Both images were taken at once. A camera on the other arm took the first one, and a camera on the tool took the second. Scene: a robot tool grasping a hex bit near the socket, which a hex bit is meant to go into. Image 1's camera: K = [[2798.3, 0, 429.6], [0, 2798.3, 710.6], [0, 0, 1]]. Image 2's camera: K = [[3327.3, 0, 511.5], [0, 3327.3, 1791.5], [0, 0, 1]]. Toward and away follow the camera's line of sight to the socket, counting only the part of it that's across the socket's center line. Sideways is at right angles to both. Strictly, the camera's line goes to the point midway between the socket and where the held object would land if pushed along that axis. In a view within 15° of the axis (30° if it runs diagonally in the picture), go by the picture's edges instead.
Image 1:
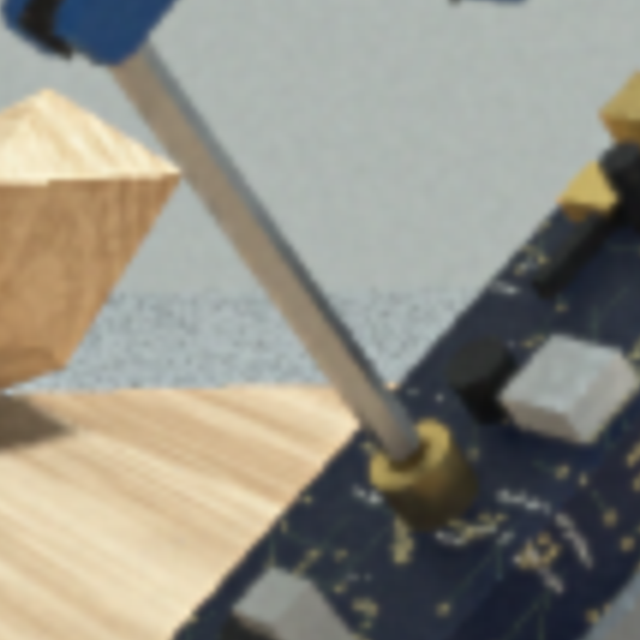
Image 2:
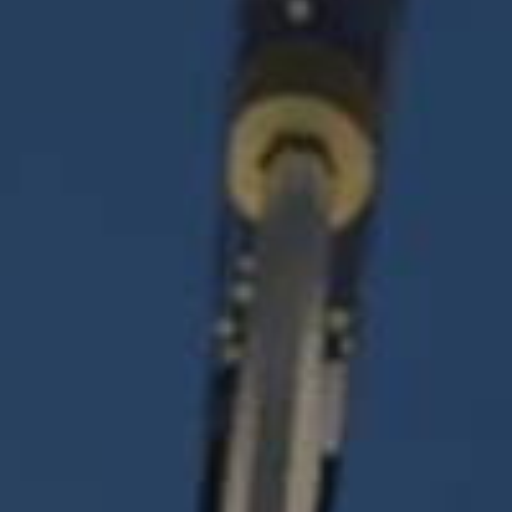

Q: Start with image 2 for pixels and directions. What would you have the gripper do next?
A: It's lined up and straight, so push it straight in.
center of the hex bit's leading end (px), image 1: (403,448)
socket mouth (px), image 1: (409,455)
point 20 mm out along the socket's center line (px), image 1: (300,300)
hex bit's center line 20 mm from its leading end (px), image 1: (294,292)
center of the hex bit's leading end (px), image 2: (299,181)
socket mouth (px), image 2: (297,167)
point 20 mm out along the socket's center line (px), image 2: (275,377)
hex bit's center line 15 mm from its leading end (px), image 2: (283,337)
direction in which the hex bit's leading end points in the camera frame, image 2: [0.02, -0.84, 0.54]
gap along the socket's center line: 1 mm
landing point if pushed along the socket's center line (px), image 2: (301,169)
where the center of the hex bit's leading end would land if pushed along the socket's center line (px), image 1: (409,456)
